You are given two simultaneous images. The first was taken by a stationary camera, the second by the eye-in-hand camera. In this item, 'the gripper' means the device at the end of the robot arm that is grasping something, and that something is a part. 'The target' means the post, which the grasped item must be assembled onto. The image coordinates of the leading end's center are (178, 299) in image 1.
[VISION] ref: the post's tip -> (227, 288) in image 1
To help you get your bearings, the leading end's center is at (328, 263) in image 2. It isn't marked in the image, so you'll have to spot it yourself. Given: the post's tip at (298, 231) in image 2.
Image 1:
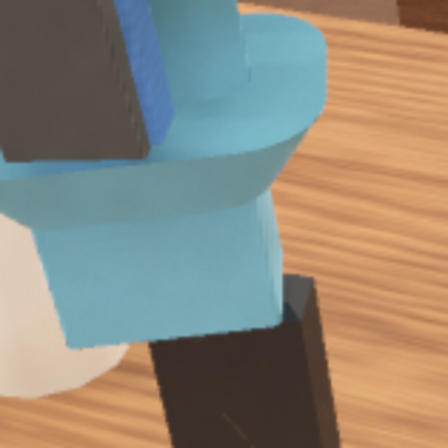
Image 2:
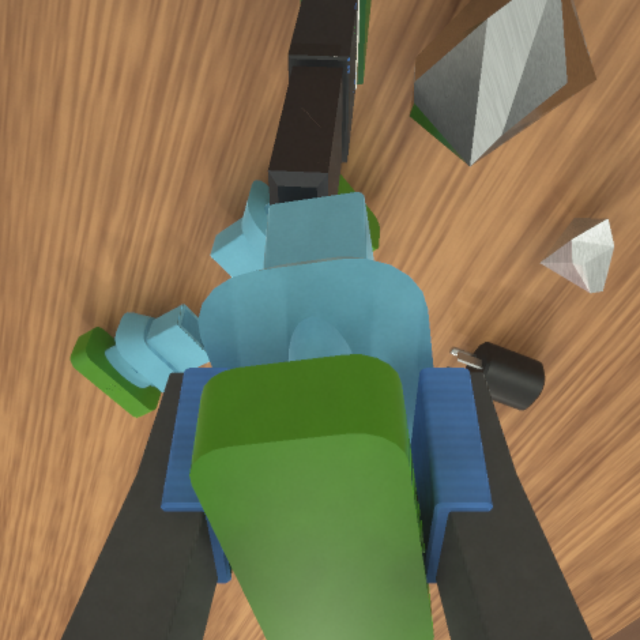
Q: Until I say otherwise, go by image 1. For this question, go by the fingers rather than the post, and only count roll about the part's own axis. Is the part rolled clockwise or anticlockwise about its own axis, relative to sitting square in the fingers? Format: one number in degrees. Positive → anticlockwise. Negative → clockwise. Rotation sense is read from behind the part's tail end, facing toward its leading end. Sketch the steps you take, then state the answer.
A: Across its leading end, its midline runs from (73, 311) to (282, 287)
Square in the fingers, that would run from (76, 300) to (281, 298)
So it's rolled about 9° anticlockwise
So: +9
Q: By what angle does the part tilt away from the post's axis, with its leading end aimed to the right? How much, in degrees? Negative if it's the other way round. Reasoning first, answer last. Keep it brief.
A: Leading end at (178, 299)
20 mm back along its center line: (149, 188)
If it were straight, that would be at (152, 183)
The difference has a component of 3.9 px to the left
At about 7.27 px/mm, that's 3.9 / 7.27 = 0.5 mm
Its tail end leans asin(0.5 / 20) = 1° that way, so its leading end points to the right
So: +1
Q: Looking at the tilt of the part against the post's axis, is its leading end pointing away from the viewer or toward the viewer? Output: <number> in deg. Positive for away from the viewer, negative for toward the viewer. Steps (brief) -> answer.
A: Leading end at (178, 299)
20 mm back along its center line: (149, 188)
If it were straight, that would be at (152, 183)
The difference has a component of 4.9 px toward the viewer
At about 3.47 px/mm, that's 4.9 / 3.47 = 1.4 mm
Its tail end leans asin(1.4 / 20) = 4° that way, so its leading end points away from the viewer
So: +4
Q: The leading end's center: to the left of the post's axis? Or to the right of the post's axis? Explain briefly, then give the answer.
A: Leading end at (178, 299), post at (227, 288)
Gap along the axis ≈ 2.3 mm
Pushed straight on, it lands at (180, 312)
Its miss has a component of 50.6 px to the left
Scale that way ≈ 6.8 px/mm
Offset = 50.6 / 6.8 = 7.4 mm
So: left
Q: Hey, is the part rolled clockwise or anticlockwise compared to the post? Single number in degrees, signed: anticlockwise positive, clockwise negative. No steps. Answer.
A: +9
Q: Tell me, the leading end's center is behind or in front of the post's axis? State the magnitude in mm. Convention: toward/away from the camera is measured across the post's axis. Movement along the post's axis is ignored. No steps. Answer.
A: in front, 3.9 mm
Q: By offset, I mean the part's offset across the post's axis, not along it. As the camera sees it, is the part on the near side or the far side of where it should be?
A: the near side
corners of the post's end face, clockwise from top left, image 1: (169, 275), (297, 274), (288, 302), (156, 303)
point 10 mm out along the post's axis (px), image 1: (216, 232)
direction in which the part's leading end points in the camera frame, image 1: [0.07, 0.78, 0.62]
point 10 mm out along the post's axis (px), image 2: (293, 261)
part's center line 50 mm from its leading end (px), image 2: (328, 455)
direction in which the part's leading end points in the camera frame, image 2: [0.00, -0.74, 0.68]
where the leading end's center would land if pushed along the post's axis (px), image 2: (329, 256)
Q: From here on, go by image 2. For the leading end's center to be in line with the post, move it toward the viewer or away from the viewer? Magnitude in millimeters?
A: toward, 4.9 mm
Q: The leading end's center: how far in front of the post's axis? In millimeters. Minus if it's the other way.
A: -4.9
